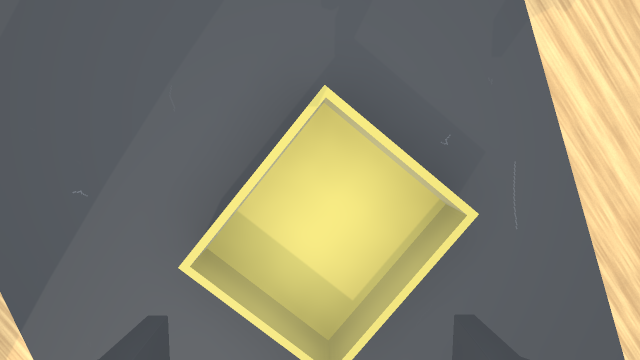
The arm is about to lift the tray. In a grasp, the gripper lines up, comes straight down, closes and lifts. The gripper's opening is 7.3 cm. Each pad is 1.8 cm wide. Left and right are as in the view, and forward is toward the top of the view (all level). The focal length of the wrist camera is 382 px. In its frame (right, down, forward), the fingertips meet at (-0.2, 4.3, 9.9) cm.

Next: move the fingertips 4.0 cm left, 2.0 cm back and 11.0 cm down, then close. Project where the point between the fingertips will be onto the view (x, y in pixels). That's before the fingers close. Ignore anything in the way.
(238, 271)

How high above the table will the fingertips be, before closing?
0.7 cm

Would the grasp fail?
No.

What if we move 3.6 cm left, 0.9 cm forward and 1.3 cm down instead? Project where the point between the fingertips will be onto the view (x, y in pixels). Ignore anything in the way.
(187, 292)

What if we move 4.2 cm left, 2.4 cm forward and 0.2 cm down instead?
(143, 257)

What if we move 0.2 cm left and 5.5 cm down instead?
(308, 271)

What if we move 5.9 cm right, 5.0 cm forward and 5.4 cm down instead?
(464, 147)

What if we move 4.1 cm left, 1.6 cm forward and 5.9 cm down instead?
(209, 231)
